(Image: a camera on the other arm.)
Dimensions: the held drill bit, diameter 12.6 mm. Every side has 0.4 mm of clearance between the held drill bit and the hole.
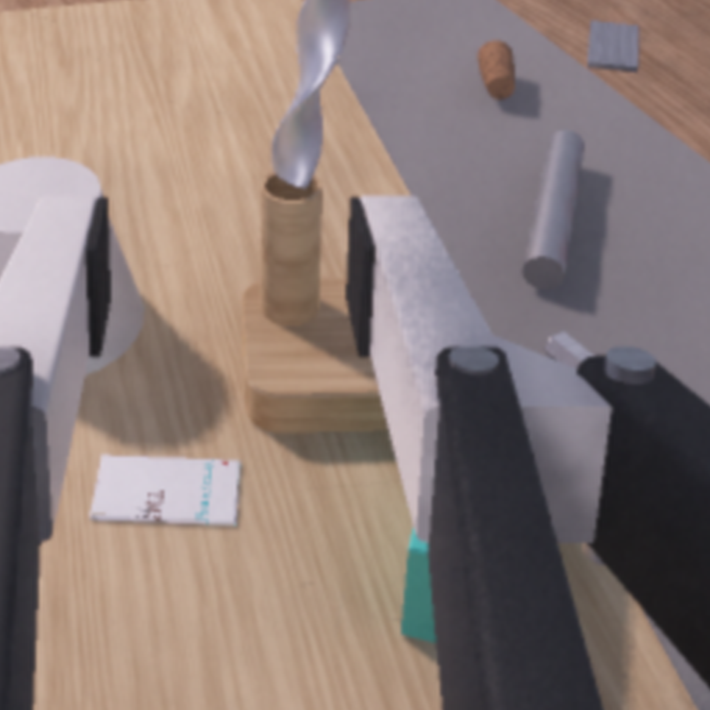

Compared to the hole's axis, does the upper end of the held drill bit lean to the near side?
no
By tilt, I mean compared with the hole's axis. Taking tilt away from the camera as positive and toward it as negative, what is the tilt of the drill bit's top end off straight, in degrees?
+11°
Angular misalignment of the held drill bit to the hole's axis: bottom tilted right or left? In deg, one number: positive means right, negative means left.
-11
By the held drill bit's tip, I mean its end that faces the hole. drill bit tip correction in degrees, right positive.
11
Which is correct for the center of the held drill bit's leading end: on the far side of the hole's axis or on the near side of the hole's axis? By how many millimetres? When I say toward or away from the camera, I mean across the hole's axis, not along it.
0.0 mm
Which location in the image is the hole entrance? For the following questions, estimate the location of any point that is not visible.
(291, 185)
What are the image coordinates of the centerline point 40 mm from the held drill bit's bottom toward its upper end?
(322, 24)
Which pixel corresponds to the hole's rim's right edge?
(318, 185)
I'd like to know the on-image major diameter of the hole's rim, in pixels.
53 px
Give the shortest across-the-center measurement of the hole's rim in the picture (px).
29 px
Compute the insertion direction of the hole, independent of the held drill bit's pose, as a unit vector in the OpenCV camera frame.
[0.02, 0.85, 0.53]
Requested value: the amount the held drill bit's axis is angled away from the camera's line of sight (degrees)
68 deg
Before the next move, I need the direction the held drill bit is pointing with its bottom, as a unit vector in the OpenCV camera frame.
[-0.17, 0.92, 0.36]
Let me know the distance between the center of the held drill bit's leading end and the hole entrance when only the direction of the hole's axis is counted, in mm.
2.5 mm
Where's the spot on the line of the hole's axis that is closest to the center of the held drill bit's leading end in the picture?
(291, 177)
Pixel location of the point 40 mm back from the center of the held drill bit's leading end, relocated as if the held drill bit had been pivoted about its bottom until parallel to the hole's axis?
(291, 33)
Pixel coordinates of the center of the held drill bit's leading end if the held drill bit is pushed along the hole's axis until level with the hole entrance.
(289, 185)
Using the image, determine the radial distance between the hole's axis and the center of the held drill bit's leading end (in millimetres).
0.4 mm
